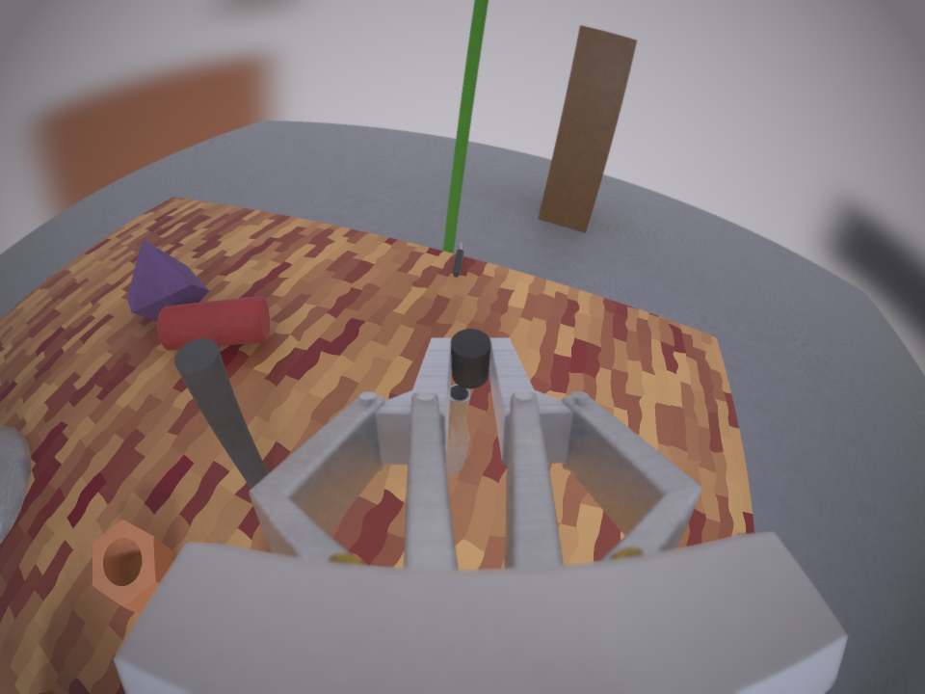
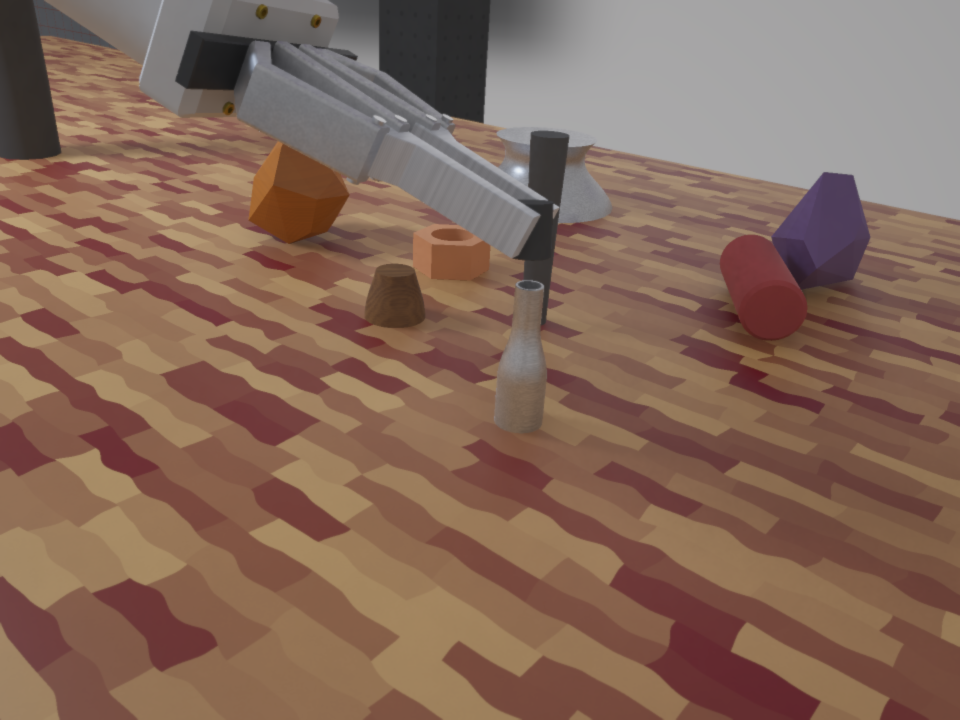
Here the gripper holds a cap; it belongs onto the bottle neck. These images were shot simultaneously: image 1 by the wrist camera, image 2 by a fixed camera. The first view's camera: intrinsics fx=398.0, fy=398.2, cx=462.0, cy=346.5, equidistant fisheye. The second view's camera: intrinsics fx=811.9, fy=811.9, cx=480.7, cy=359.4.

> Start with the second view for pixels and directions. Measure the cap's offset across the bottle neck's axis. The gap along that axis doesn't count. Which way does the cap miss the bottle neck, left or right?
left

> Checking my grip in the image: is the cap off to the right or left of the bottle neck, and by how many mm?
Left, 0.8 mm

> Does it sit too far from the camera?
No.

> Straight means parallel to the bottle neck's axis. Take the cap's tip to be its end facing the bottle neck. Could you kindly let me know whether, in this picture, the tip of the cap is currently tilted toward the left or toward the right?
The tip is tilted toward the right.

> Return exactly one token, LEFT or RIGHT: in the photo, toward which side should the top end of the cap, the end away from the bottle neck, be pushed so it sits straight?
RIGHT

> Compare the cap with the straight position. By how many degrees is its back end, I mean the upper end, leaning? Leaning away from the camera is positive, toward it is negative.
+8°

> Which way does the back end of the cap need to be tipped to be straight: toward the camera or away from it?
The back end needs to be tipped toward the camera.
